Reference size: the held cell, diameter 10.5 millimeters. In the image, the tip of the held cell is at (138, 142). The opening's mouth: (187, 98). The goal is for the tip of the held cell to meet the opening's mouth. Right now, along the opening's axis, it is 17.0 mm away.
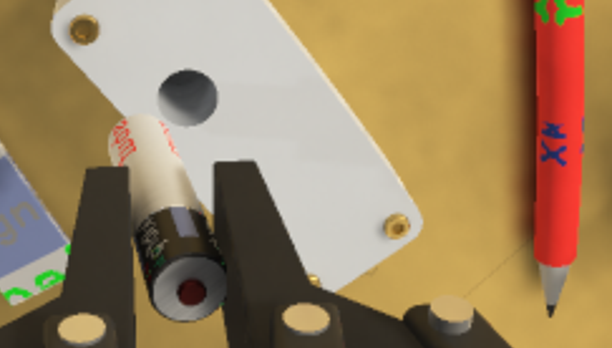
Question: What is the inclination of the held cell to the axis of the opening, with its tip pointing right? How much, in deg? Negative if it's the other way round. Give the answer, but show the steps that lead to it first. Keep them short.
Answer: Tip at (138, 142)
30 mm back along its center line: (170, 232)
If it were straight, that would be at (144, 233)
The difference has a component of 26.0 px right
At about 7.32 px/mm, that's 26.0 / 7.32 = 3.6 mm
Its rear end leans asin(3.6 / 30) = 7° that way, so its tip points left
=> -7
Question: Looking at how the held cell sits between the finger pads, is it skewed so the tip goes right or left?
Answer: Left
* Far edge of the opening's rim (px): (191, 126)
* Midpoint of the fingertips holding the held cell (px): (172, 214)
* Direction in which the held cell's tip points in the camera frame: [-0.09, -0.49, 0.87]
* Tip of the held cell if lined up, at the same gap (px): (195, 136)
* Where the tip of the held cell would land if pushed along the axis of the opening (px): (136, 104)
